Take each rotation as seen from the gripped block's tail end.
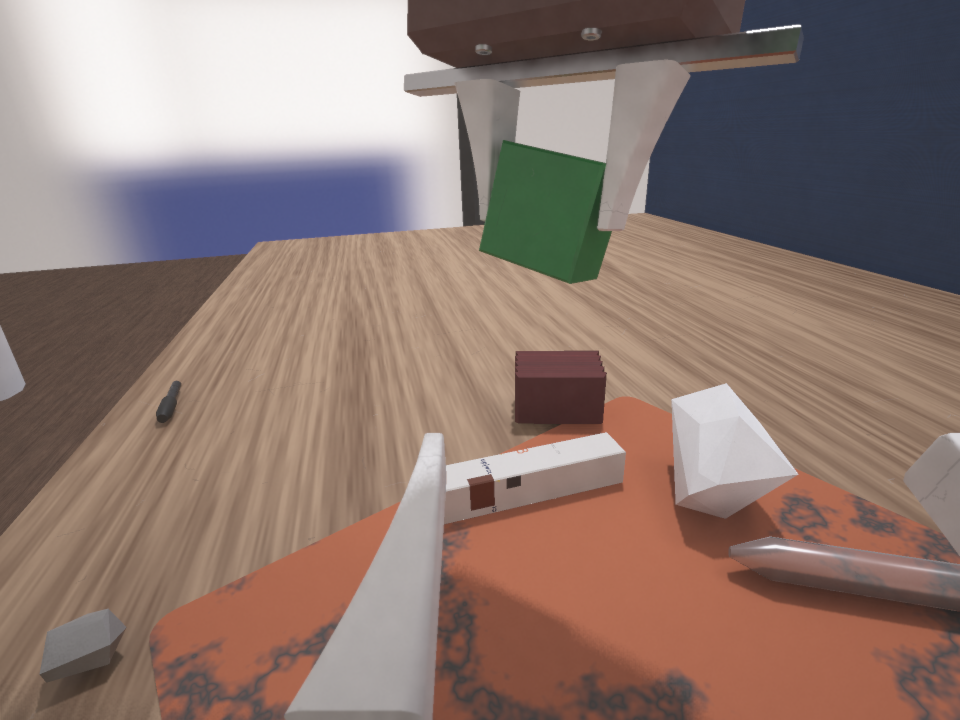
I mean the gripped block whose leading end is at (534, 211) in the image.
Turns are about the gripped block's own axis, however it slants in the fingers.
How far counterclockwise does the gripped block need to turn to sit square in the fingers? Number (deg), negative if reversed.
-11
